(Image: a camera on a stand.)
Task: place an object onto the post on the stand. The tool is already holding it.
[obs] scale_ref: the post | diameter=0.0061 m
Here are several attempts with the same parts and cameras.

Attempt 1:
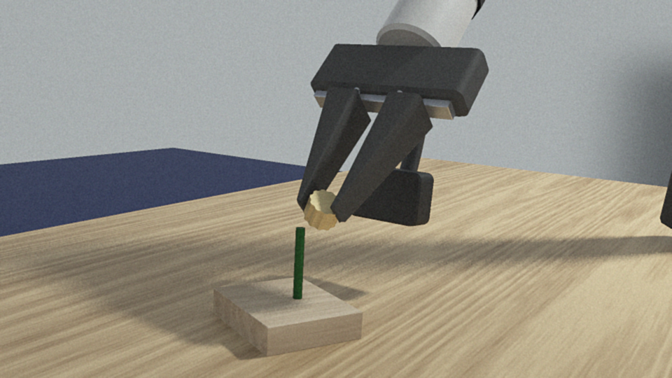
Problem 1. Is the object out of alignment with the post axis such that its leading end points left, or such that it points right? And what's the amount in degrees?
Left, 15°
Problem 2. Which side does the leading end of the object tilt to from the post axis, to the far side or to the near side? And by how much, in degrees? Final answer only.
Far side, 32°
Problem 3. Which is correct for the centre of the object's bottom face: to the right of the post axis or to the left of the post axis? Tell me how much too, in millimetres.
Right, 12 mm

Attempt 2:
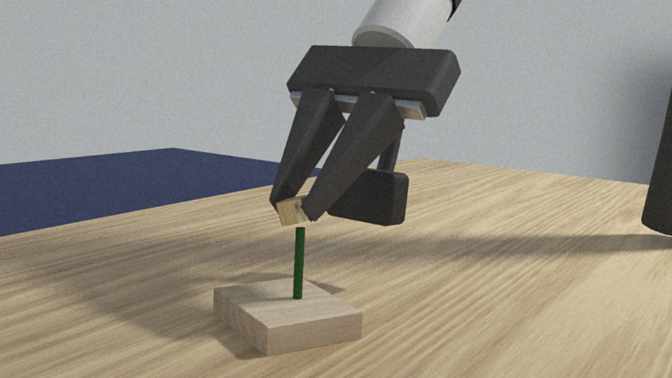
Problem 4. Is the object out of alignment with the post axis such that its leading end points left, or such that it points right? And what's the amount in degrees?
Right, 17°
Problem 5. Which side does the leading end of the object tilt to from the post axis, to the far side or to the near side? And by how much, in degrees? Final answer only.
Near side, 4°
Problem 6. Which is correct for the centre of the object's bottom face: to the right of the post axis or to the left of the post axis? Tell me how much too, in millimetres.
Left, 2 mm

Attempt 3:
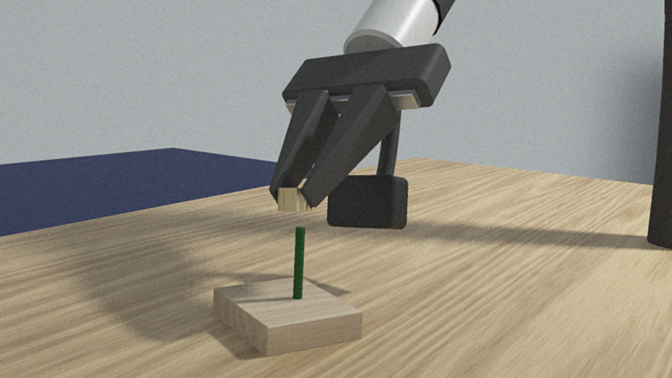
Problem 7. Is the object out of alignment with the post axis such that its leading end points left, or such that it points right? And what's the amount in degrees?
Right, 2°
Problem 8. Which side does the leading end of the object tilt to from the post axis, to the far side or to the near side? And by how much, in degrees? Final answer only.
Near side, 10°
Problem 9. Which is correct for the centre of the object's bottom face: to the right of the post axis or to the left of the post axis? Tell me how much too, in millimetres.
Left, 4 mm

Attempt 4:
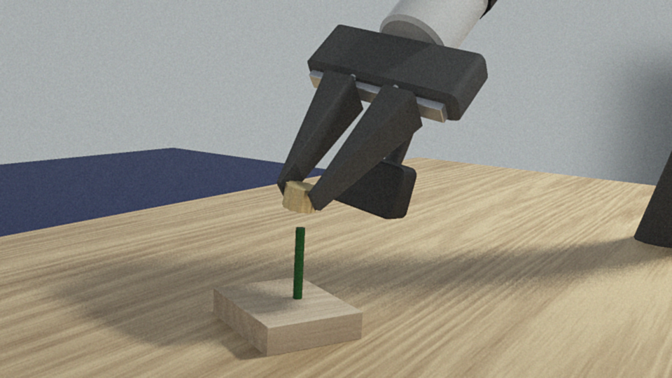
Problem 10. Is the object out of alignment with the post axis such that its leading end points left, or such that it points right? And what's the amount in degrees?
Left, 8°
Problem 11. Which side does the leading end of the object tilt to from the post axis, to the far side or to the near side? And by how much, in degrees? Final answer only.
Far side, 4°
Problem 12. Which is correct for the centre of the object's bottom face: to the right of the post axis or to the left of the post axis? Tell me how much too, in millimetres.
Left, 1 mm
